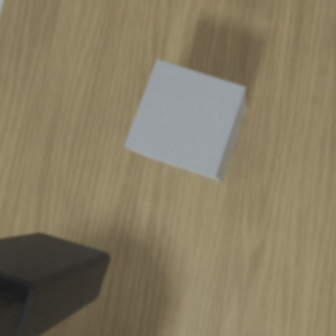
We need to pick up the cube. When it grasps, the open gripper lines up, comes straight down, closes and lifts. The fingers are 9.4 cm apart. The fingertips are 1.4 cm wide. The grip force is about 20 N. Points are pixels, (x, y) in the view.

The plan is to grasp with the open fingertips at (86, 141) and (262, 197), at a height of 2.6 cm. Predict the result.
It's held firmly, and lifts cleanly.
